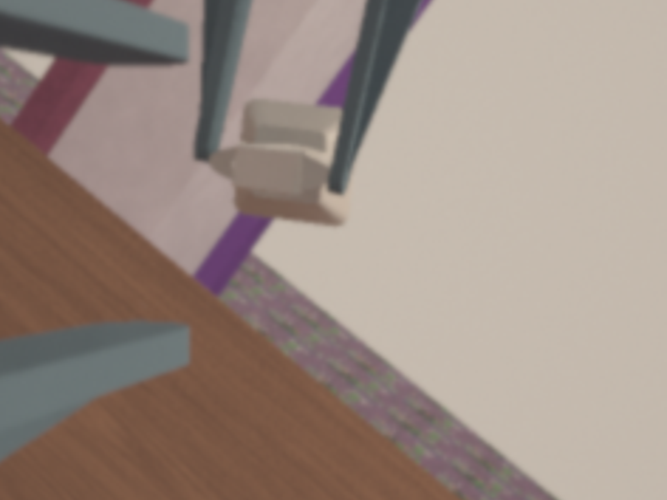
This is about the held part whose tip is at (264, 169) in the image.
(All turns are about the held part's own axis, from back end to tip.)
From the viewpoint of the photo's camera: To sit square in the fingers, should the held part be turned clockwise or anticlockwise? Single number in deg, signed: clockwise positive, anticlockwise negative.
6.1
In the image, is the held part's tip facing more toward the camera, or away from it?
Toward
